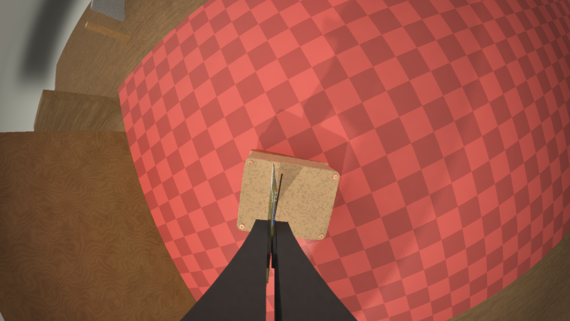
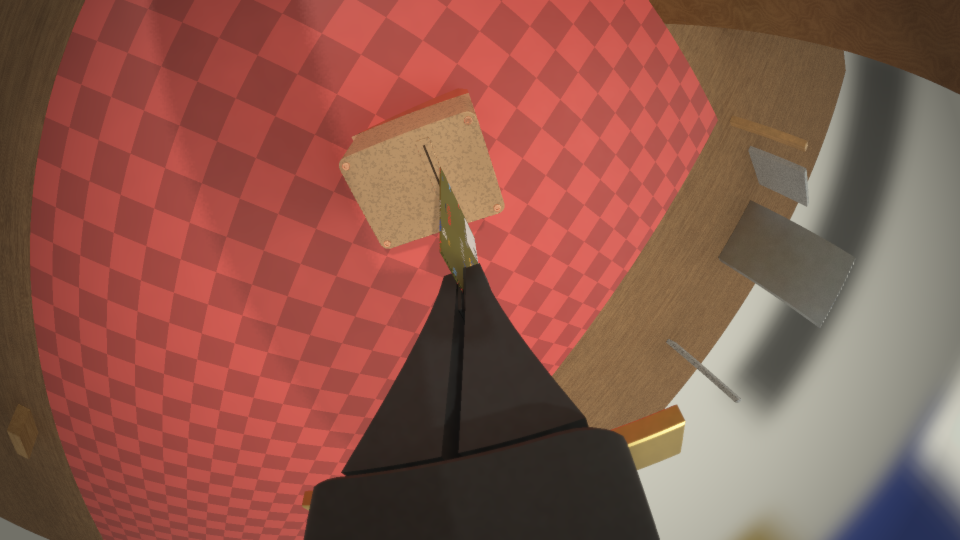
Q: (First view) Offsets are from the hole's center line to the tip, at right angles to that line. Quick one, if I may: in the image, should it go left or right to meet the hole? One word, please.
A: right

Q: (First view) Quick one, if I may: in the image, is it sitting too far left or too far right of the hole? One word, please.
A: left

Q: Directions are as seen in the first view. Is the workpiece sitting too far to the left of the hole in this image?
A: Yes

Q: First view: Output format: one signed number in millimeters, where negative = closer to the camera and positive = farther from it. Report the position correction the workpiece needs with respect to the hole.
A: 13

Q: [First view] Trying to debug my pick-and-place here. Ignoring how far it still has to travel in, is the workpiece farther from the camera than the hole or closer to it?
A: Closer

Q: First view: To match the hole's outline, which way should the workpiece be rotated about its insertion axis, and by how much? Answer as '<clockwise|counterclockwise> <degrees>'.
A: clockwise 3.7
